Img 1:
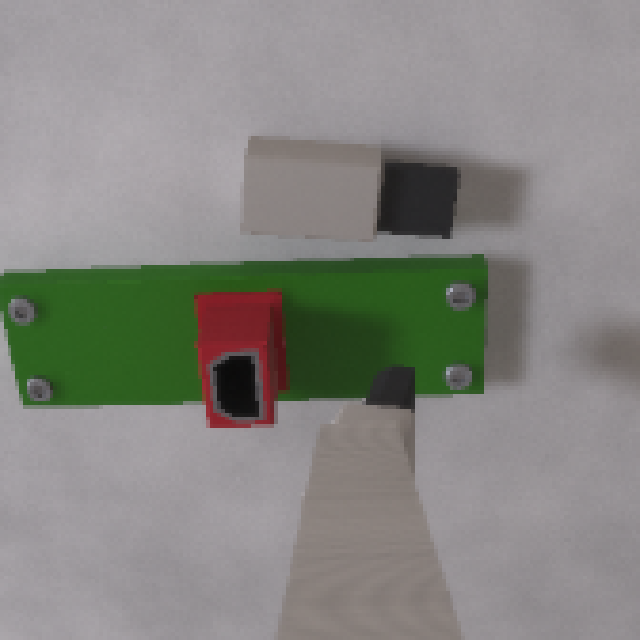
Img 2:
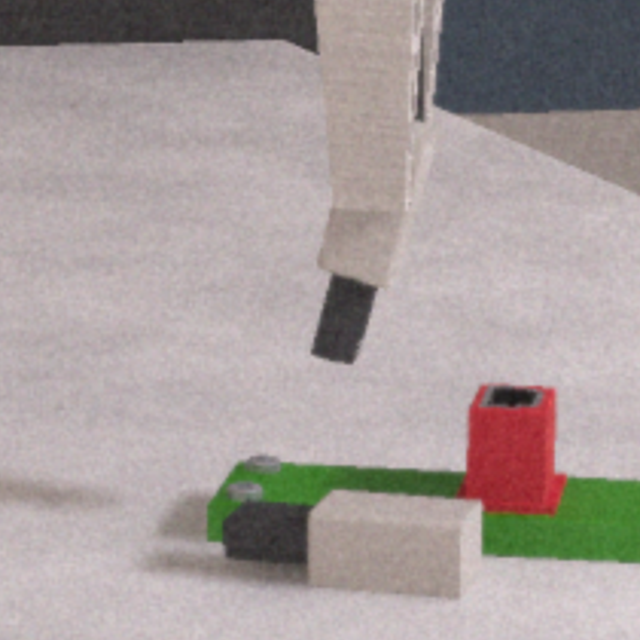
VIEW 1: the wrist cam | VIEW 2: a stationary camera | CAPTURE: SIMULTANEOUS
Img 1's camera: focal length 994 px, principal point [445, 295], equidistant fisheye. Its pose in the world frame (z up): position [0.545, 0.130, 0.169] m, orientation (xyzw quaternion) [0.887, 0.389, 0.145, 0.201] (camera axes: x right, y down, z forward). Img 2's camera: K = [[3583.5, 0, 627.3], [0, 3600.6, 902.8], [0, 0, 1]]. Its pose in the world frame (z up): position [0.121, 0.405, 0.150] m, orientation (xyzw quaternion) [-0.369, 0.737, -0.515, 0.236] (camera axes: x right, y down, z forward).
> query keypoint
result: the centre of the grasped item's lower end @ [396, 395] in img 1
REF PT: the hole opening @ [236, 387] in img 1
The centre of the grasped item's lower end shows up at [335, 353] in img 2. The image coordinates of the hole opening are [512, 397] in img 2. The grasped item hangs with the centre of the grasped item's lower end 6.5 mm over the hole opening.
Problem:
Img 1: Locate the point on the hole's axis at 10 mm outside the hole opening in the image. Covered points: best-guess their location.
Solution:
[232, 417]

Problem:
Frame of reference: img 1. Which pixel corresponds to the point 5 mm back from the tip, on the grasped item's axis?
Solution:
[391, 410]

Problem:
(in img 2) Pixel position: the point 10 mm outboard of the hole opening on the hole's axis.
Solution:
[514, 339]

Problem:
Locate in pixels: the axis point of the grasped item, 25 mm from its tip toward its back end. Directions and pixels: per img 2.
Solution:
[373, 212]

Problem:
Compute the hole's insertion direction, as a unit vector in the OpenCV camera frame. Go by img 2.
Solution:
[-0.03, 0.93, 0.36]

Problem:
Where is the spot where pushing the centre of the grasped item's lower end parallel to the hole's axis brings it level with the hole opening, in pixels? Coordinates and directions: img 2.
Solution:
[335, 390]

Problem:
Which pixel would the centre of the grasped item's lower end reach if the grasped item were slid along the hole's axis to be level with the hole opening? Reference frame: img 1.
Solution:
[394, 376]

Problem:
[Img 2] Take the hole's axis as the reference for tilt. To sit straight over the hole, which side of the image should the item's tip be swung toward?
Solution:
Right

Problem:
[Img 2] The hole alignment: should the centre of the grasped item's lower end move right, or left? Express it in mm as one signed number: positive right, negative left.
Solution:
30.4

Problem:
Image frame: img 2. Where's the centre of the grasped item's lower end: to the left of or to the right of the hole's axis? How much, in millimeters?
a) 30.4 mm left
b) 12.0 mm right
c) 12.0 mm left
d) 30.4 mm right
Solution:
a
